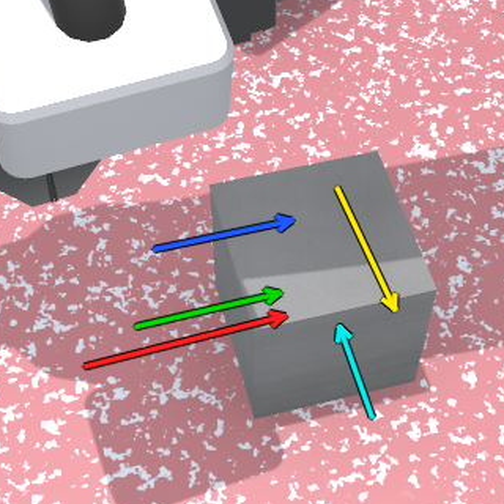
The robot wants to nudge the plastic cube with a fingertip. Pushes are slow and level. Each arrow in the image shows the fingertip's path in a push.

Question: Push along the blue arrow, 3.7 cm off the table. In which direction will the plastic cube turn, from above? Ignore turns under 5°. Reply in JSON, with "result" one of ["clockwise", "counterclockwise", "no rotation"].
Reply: {"result": "clockwise"}
